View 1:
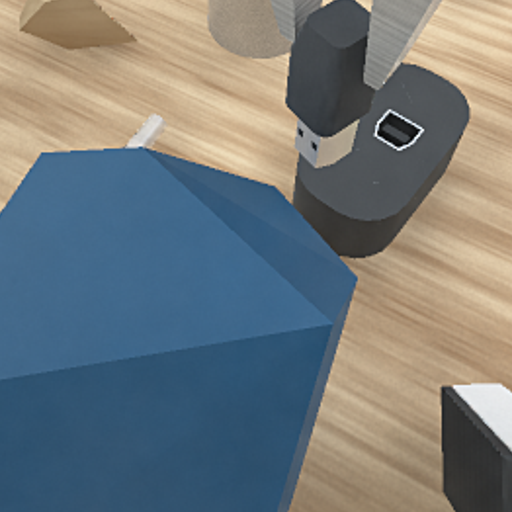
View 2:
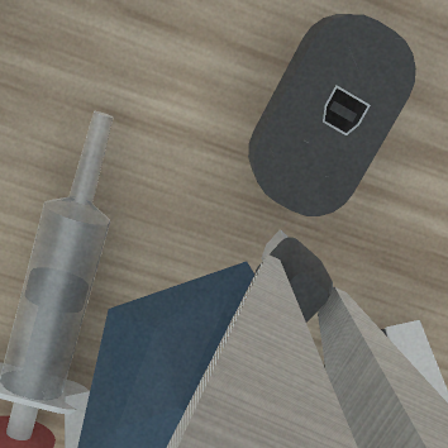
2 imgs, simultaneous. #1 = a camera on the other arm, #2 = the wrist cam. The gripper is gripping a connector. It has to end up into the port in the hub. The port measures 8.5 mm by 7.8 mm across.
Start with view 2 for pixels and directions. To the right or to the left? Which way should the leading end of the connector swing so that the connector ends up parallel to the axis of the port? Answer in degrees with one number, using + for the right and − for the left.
0
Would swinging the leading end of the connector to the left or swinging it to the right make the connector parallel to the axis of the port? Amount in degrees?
0°
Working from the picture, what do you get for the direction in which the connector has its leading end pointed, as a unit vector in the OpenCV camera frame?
[-0.11, -0.37, 0.92]
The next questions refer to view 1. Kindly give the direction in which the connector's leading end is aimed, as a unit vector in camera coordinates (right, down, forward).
[-0.03, 0.54, 0.84]
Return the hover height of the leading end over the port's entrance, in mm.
25.9 mm
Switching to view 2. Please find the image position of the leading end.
(282,253)
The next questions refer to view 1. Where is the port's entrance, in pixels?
(396,131)
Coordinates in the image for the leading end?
(320,147)
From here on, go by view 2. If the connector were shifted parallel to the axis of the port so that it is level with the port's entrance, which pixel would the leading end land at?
(270,225)
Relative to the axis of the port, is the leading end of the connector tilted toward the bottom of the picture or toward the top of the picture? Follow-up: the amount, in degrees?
up, 1°
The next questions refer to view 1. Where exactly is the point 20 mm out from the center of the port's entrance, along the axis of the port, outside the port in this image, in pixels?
(415,71)
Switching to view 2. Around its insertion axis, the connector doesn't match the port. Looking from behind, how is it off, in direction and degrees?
Clockwise by 13°
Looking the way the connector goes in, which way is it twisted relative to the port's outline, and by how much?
Clockwise, 13°
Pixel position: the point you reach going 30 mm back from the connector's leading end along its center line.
(300,298)
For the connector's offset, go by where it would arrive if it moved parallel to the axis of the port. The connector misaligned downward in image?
Yes
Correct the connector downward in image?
No
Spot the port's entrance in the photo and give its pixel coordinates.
(343,112)
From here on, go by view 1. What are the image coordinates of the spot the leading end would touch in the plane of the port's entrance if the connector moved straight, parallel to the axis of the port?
(307,220)
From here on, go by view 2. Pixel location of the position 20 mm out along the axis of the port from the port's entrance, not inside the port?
(360,122)
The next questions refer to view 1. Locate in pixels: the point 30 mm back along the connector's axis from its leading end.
(342,24)
